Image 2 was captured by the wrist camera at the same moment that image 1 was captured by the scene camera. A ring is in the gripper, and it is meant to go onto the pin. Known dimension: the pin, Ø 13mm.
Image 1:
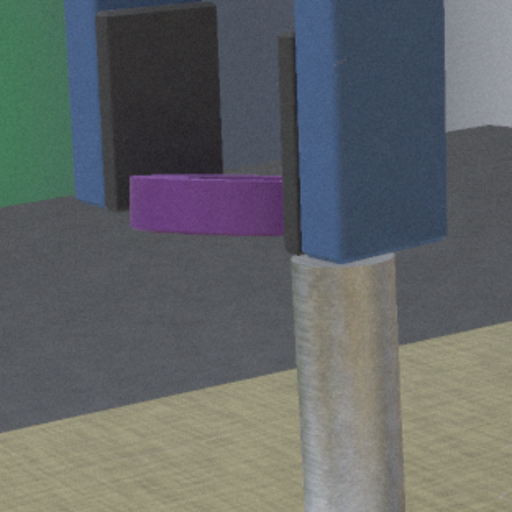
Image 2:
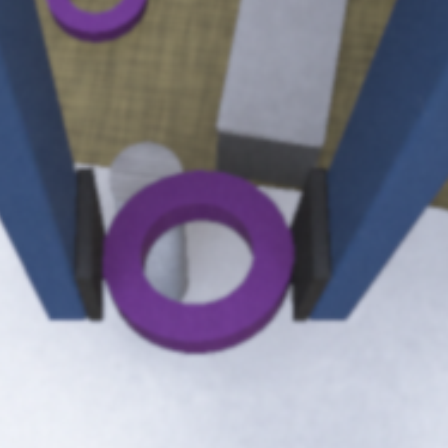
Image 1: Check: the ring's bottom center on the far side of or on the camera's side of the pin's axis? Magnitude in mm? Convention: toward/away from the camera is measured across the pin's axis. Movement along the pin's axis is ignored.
Camera's side, 20.0 mm
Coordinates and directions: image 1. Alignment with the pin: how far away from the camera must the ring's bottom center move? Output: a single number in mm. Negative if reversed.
+20.0
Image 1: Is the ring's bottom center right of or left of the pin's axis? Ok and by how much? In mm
Left, 9.3 mm
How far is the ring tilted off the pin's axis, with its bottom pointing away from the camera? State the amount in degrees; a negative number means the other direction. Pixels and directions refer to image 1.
-8
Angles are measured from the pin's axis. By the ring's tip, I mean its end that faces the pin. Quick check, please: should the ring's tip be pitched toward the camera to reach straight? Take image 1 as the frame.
No
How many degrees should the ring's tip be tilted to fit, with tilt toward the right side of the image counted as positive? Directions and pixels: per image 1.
4°
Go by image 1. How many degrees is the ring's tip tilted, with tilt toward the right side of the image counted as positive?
-4°
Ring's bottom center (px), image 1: (263, 229)
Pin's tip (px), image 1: (342, 256)
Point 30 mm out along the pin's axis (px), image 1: (331, 17)
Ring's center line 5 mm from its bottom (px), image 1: (263, 185)
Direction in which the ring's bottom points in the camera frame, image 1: [-0.02, 1.00, 0.04]
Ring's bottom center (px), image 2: (199, 269)
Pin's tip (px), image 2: (145, 176)
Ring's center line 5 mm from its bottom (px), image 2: (196, 254)
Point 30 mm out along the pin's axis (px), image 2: (132, 88)
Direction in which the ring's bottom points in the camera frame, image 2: [0.10, 0.40, 0.91]
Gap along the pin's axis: 7.9 mm
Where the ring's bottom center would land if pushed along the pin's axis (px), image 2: (199, 283)
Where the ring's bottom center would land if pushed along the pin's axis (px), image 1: (267, 296)
